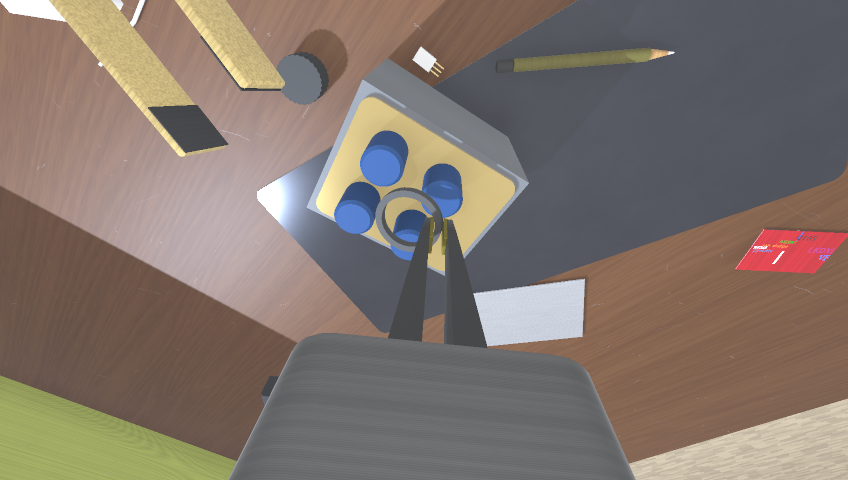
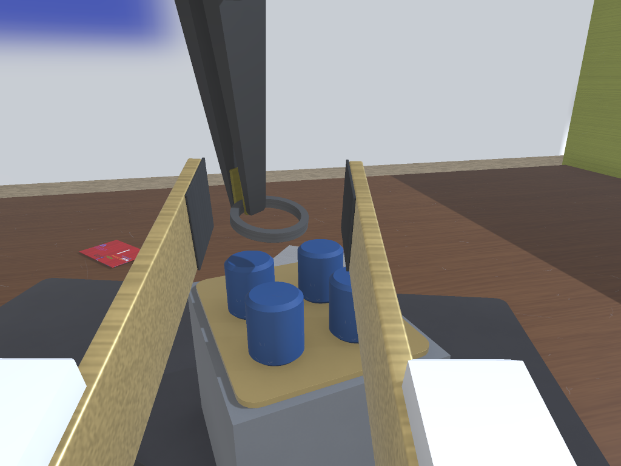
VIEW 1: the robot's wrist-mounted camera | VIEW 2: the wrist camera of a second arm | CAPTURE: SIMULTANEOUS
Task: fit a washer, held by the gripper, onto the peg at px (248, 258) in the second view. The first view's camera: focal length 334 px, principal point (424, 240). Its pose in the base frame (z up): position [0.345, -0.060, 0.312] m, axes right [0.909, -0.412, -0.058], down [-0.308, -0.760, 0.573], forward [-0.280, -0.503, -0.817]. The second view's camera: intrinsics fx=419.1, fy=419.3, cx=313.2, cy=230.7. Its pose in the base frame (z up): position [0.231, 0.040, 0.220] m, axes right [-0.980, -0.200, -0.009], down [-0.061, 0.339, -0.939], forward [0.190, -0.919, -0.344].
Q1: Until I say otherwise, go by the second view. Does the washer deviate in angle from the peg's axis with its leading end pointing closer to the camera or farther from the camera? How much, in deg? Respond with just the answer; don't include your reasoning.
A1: 11° farther
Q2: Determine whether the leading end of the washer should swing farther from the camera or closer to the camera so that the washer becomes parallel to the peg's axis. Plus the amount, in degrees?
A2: 11° closer
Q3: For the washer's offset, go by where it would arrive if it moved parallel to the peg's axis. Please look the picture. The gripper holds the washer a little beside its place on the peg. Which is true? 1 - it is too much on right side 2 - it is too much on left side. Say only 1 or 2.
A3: 1
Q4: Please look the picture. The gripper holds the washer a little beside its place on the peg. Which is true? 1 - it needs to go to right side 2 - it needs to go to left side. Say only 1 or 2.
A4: 2
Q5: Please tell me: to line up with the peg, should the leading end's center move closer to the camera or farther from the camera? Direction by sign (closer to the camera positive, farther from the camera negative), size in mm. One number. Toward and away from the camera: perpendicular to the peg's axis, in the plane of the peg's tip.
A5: -13
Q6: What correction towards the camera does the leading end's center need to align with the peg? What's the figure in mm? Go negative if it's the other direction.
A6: -13
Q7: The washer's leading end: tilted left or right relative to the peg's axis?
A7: Left
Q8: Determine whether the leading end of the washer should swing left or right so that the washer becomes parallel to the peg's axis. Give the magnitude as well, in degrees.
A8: 6° right
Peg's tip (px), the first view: (441, 201)
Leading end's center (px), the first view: (410, 218)
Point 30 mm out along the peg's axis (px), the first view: (440, 228)
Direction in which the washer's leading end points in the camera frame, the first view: [0.26, -0.50, 0.83]
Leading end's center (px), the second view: (269, 222)
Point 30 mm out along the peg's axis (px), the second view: (245, 203)
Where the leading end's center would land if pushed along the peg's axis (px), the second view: (271, 267)
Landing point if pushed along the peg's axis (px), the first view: (413, 198)
